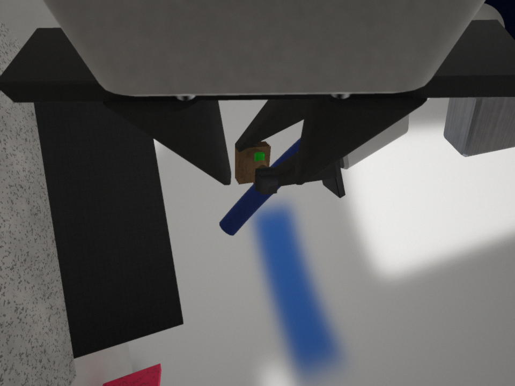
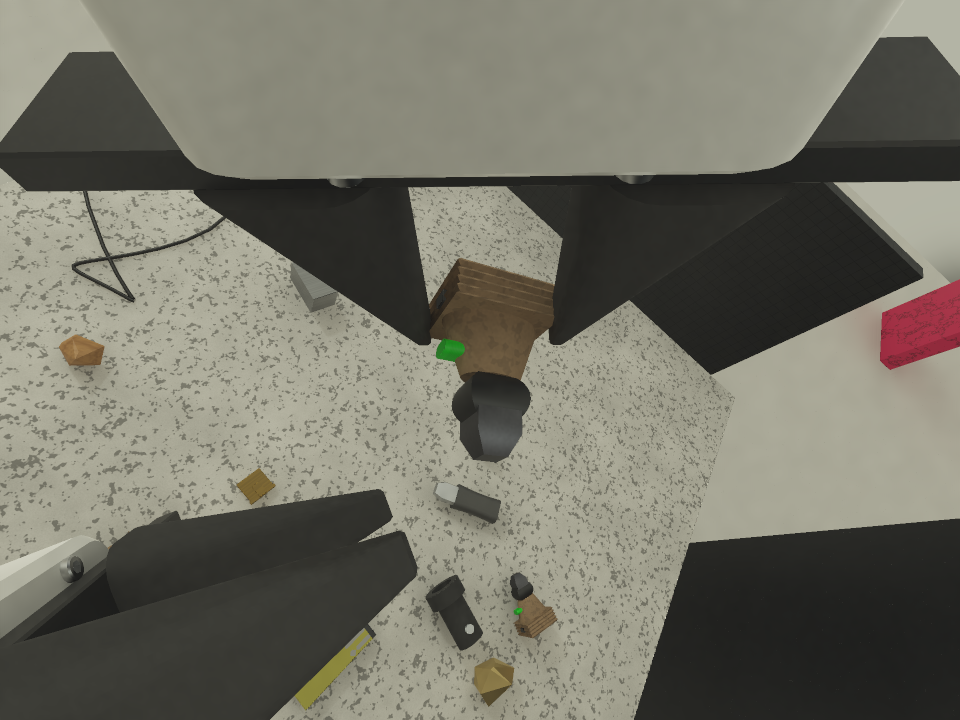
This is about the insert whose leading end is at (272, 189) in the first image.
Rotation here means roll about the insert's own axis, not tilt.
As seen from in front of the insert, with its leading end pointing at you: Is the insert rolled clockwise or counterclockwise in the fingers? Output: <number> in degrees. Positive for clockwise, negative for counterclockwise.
25

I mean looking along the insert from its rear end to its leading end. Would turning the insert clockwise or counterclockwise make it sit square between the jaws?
Clockwise

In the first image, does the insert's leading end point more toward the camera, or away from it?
Toward
